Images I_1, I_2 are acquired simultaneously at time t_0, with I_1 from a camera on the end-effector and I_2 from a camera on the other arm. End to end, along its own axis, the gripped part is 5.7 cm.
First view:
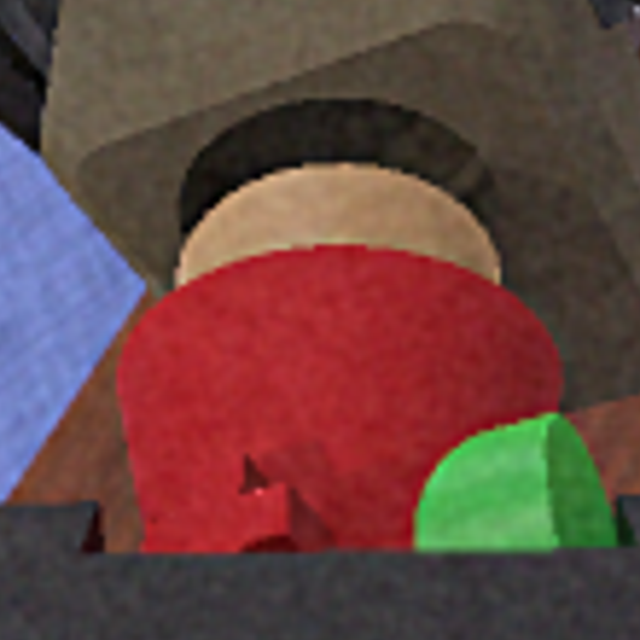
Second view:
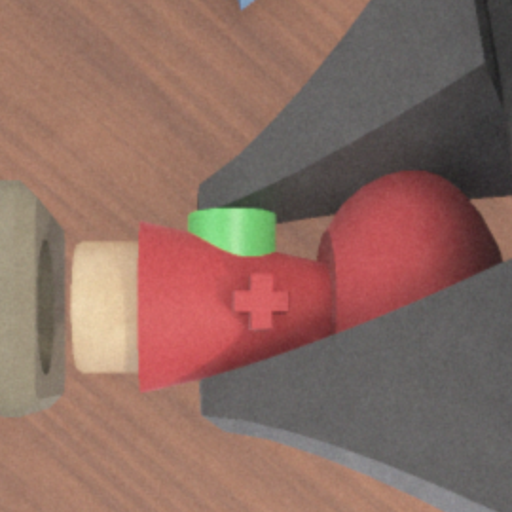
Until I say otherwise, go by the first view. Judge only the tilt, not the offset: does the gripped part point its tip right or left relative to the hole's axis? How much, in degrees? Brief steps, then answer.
Tip at (338, 271)
10 mm back along its center line: (339, 412)
If it were straight, that would be at (339, 412)
The difference has a component of 0.2 px right
At about 18.69 px/mm, that's 0.2 / 18.69 = 0.0 mm
Its back end leans asin(0.0 / 10) = 0° that way
Final answer: 0°
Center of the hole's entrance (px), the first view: (338, 216)
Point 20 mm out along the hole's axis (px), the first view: (340, 500)
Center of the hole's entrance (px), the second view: (46, 307)
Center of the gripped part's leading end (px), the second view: (77, 307)
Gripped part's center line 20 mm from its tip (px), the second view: (220, 307)
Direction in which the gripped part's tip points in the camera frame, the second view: [-1.00, 0.00, -0.01]
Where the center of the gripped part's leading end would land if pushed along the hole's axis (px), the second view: (45, 307)
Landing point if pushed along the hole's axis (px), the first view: (338, 214)
